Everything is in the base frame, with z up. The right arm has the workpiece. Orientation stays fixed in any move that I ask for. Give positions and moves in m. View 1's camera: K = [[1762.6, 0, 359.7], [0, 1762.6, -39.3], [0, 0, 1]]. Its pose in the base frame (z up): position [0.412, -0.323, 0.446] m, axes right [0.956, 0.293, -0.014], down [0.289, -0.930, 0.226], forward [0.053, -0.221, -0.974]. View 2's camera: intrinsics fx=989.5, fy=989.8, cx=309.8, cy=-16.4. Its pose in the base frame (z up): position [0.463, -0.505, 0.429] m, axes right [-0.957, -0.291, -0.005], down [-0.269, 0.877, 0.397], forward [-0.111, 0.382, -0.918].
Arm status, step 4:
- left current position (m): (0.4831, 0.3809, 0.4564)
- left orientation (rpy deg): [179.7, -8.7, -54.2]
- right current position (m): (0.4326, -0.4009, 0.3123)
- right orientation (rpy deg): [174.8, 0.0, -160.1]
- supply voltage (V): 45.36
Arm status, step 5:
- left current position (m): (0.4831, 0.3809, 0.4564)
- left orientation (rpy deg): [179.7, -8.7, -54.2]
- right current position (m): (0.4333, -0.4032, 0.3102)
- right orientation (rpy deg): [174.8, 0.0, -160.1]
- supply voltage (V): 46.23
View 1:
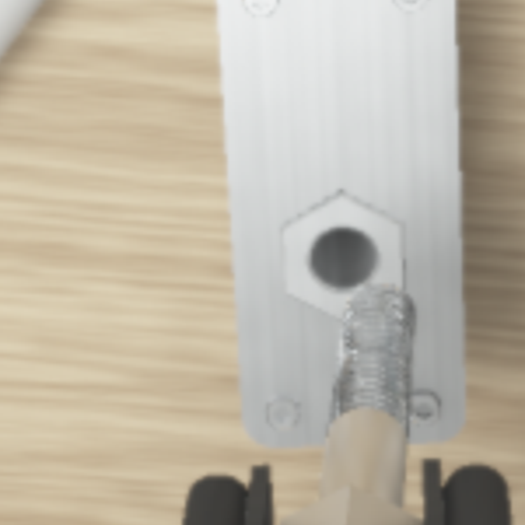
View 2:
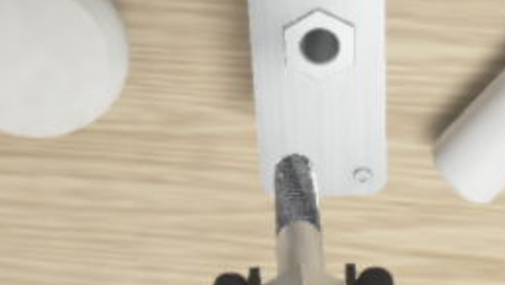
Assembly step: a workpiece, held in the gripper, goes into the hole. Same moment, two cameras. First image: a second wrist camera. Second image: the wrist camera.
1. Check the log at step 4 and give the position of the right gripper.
(0.4326, -0.4009, 0.3123)
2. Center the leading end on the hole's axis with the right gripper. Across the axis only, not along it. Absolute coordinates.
(0.4311, -0.4129, 0.3102)
